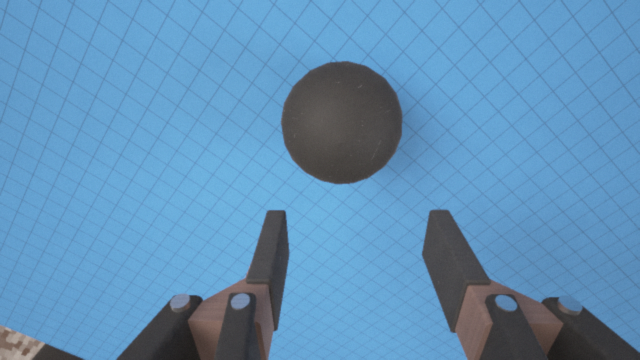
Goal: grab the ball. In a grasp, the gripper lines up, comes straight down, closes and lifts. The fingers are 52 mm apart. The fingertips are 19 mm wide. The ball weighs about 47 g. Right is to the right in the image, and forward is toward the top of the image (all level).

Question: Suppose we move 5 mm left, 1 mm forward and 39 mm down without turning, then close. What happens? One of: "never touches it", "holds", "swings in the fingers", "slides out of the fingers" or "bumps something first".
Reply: slides out of the fingers
